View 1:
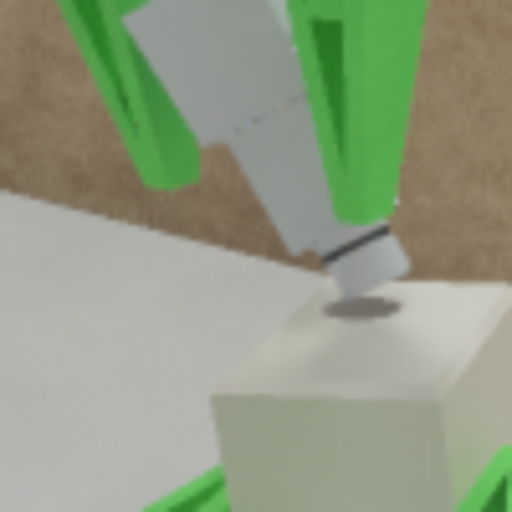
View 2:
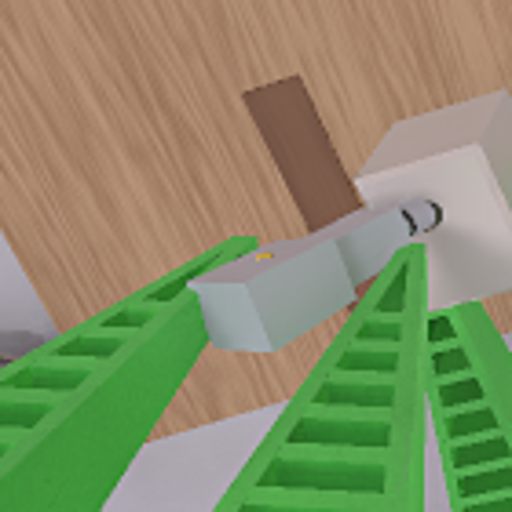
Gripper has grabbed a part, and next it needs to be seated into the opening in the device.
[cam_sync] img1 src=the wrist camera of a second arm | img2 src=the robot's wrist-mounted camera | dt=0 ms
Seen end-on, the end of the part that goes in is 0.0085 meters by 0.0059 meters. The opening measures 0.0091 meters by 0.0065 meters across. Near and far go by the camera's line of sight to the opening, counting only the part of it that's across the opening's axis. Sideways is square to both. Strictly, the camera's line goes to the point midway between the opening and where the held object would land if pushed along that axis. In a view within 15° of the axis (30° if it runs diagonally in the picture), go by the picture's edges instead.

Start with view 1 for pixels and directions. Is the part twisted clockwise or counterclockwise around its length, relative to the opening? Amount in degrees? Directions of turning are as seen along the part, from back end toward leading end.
1 degree counterclockwise
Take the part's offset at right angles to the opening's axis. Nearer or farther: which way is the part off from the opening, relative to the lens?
Farther
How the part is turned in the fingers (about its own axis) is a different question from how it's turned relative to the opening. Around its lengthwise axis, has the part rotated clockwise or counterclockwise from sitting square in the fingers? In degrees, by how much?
21 degrees counterclockwise
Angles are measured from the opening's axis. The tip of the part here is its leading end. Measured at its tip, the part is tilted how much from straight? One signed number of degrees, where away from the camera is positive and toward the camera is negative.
-21°
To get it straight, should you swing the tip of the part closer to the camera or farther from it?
farther
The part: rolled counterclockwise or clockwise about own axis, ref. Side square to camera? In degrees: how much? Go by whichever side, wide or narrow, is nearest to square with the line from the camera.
Can't tell exactly from this view: somewhere between 32 degrees clockwise and 1 degree clockwise. I'd look again from closer, or from another side.
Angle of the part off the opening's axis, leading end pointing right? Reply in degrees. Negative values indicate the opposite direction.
+21
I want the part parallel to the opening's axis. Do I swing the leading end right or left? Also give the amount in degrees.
21 degrees left
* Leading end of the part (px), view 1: [379, 286]
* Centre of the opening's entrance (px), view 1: [362, 308]
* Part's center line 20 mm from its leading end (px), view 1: [289, 127]
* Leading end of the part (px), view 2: [419, 212]
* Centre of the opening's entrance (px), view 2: [418, 216]
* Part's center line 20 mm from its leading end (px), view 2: [325, 263]
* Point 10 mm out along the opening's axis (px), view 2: [401, 246]
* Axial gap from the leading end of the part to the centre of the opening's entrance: 2 mm
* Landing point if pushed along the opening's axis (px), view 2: [422, 206]
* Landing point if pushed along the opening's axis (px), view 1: [381, 302]
